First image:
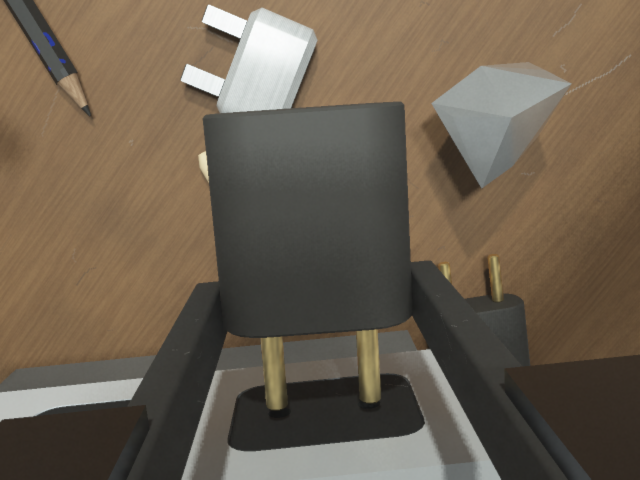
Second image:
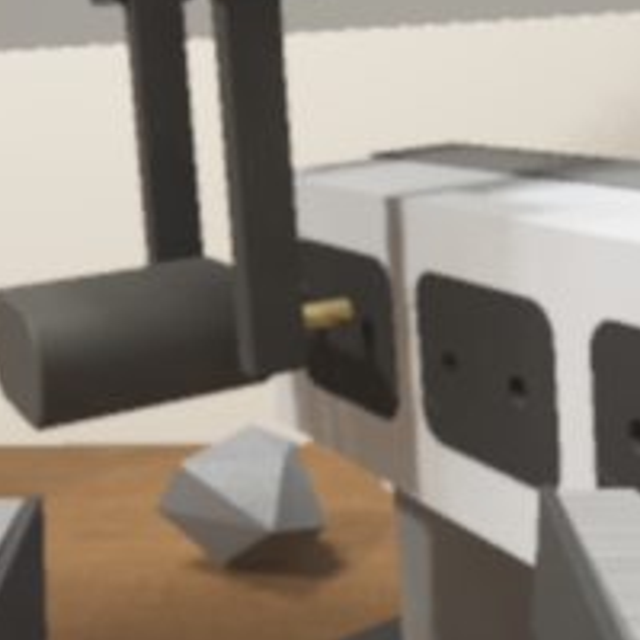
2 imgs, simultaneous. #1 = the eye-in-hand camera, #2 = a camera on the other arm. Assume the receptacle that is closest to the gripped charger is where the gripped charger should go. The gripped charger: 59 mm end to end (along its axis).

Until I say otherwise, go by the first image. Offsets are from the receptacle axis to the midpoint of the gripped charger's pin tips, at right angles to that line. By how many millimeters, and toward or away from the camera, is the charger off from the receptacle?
5.4 mm toward the camera.
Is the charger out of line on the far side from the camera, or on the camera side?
On the camera side, 5.4 mm.
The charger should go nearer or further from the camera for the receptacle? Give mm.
Further, 5.4 mm.
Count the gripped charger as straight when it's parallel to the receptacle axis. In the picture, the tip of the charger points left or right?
left
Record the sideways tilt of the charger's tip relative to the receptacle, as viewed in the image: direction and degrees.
Left, 2°
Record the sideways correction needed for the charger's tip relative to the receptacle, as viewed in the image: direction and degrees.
Right, 2°
